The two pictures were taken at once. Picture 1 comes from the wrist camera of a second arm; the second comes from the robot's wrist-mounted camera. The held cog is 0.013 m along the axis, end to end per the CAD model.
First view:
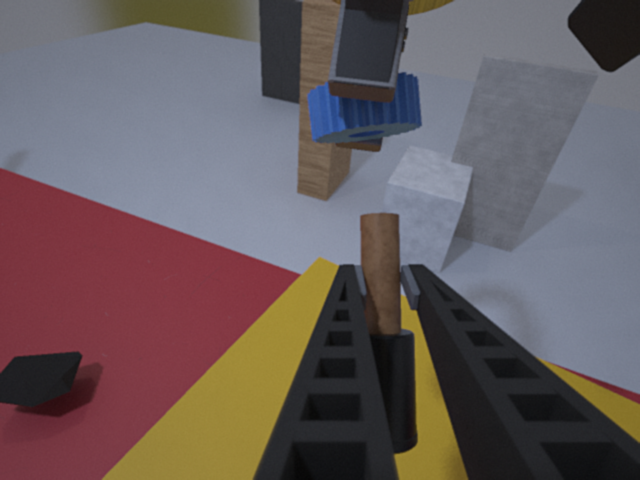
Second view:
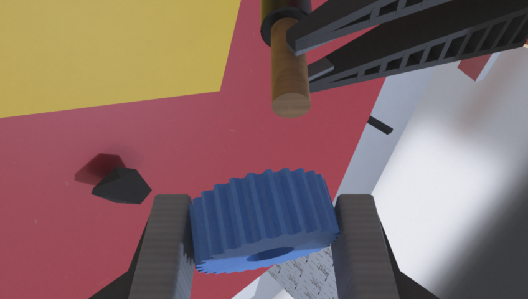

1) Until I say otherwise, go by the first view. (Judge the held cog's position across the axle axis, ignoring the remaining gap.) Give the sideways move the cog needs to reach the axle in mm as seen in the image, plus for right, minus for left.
+4 mm
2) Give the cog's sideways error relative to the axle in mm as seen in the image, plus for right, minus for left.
-4 mm
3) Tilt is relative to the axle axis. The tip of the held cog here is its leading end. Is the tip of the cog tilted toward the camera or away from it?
away
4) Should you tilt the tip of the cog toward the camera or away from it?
toward
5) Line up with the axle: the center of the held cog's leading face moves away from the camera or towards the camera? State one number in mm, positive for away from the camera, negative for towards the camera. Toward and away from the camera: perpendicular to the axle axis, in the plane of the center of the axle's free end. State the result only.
-9
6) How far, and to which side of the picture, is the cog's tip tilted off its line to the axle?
5° to the right
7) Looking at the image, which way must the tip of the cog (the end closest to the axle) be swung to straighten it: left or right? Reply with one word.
left
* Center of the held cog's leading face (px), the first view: x=366, y=134
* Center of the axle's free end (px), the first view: x=379, y=215
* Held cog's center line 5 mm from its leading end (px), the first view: x=364, y=117
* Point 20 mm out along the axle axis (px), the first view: x=378, y=145
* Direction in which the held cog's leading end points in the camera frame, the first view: [0.12, 0.99, 0.12]
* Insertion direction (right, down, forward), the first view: [0.00, 1.00, -0.08]
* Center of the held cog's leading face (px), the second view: x=258, y=199
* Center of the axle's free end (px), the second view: x=291, y=106
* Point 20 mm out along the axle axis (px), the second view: x=294, y=169
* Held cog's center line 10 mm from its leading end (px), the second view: x=267, y=240
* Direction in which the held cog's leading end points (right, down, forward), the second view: [-0.21, -0.87, 0.45]
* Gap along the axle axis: 27 mm
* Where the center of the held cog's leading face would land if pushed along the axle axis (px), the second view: x=259, y=113
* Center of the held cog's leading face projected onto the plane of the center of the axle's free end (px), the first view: x=367, y=220
